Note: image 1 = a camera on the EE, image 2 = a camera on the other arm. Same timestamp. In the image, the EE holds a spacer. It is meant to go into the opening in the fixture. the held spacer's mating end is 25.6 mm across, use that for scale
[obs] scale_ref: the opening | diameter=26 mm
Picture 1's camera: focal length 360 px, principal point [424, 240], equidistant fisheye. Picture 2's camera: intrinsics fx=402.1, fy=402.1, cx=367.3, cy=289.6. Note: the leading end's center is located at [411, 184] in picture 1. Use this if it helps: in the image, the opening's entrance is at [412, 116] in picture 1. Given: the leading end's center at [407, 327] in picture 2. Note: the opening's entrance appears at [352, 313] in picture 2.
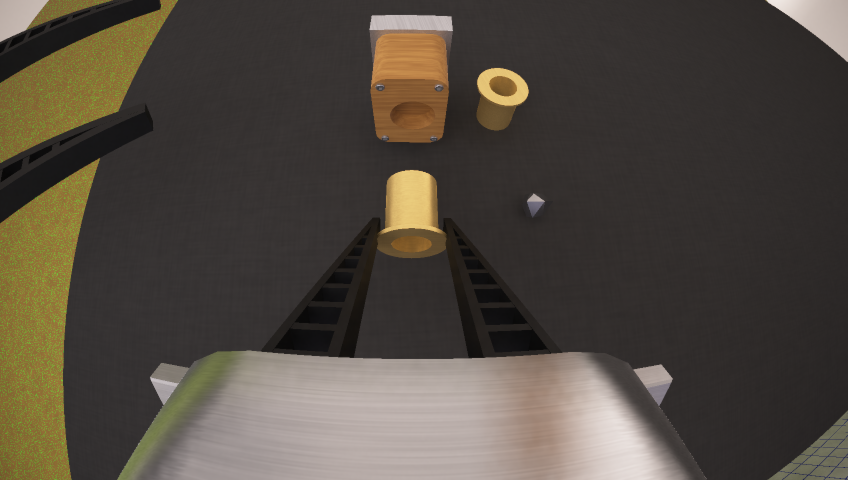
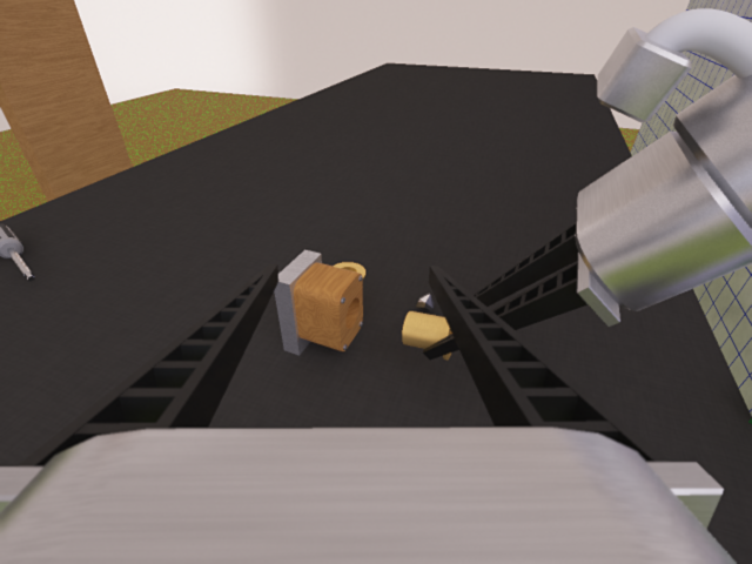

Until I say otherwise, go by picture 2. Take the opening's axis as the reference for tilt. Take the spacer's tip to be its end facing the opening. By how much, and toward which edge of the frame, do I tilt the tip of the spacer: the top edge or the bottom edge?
4° toward the top edge

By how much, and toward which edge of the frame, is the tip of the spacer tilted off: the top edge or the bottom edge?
4° toward the bottom edge

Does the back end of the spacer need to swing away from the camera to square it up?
Yes

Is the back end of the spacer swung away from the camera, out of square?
No

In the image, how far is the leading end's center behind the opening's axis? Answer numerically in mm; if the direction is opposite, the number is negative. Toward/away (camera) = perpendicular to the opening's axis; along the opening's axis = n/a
-0.9

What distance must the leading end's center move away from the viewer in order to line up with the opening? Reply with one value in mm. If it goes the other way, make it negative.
0.9
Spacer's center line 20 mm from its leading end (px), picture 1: [411, 219]
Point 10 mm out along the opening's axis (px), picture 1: [412, 129]
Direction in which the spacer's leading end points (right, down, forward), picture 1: [-0.02, -0.91, 0.42]
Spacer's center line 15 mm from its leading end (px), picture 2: [427, 331]
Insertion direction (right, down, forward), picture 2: [-0.92, -0.24, 0.32]
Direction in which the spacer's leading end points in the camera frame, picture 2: [-0.91, -0.16, 0.37]
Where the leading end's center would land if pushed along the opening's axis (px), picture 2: [352, 312]
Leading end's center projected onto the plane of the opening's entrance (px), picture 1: [412, 114]
